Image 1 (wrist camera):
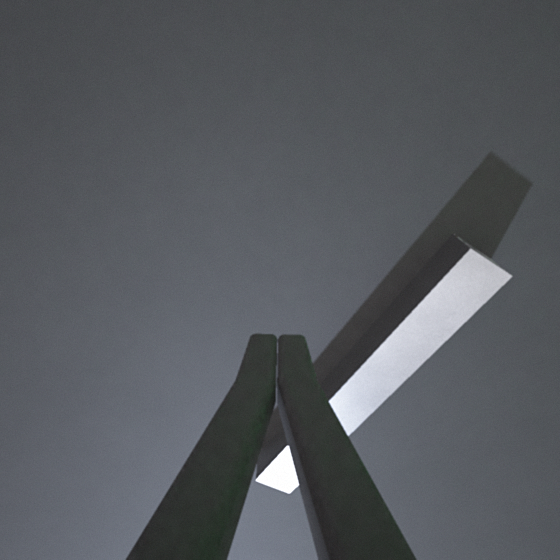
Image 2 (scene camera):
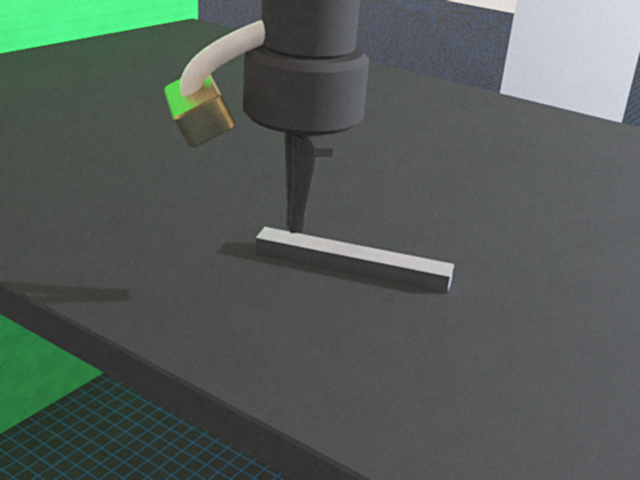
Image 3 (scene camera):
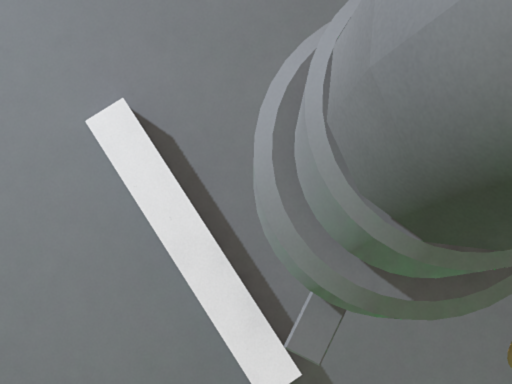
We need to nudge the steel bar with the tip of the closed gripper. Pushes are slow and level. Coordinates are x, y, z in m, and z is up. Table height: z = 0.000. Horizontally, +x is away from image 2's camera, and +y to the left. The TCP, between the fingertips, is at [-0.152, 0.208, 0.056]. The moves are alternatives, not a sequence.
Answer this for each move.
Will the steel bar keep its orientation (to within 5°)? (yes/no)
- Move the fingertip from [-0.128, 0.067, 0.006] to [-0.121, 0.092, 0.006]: yes
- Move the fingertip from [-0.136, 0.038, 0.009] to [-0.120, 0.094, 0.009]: yes
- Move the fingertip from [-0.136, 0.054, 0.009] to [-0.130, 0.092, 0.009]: yes
